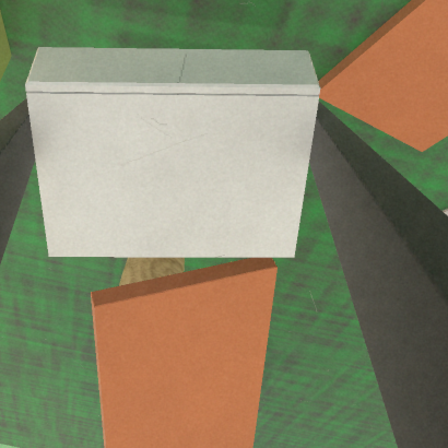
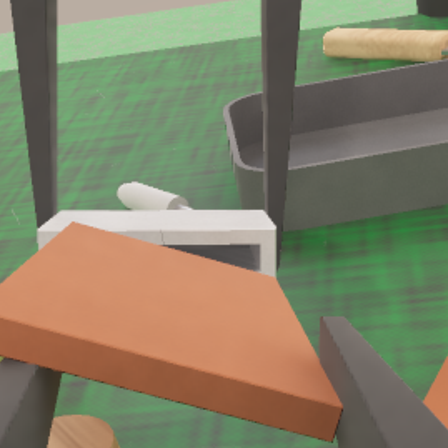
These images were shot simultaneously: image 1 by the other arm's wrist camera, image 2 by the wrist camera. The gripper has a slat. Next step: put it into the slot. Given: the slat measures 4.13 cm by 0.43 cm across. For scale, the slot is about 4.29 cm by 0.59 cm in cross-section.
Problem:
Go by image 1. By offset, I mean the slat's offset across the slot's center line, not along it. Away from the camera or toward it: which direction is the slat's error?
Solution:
Toward the camera.

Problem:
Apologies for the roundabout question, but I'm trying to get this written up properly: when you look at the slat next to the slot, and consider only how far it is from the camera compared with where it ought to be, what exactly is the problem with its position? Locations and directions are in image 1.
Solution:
It's too close to the camera

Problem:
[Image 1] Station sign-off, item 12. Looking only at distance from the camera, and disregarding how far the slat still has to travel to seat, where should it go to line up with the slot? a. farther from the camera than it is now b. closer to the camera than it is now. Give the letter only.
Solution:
a

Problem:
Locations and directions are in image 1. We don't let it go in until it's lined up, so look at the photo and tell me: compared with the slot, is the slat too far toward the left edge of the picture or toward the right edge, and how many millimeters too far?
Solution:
Toward the right edge, 3.1 mm
